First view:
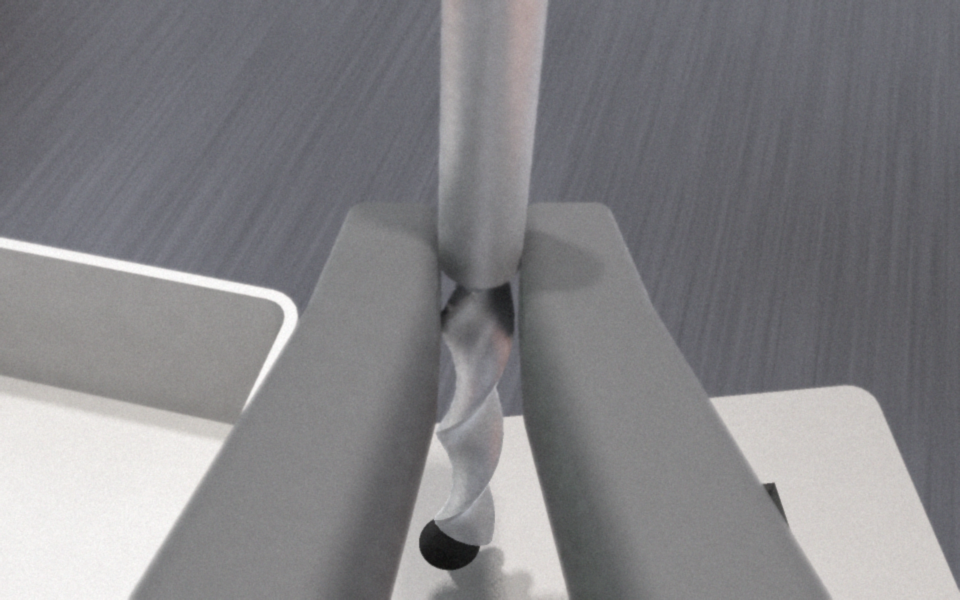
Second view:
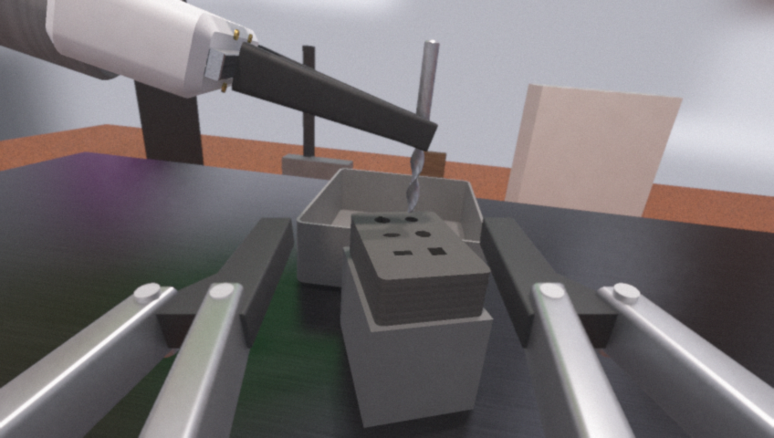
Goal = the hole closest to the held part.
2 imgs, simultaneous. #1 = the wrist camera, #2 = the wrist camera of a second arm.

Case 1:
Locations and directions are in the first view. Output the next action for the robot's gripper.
Swing the held part's top 2° left, pivoting on its lower end. Move the held part 2.1 mm left and 1.9 mm farther from the camera. Then slide it straight in.
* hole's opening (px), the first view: x=449, y=541
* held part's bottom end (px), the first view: x=463, y=530
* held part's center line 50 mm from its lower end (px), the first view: x=477, y=296
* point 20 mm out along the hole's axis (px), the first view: x=446, y=469
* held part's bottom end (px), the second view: x=410, y=210
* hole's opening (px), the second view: x=411, y=219
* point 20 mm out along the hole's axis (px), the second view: x=414, y=190
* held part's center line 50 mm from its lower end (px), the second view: x=420, y=133
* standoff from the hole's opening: 6.9 mm
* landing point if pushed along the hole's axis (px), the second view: x=409, y=220
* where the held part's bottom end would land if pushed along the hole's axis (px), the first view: x=464, y=553
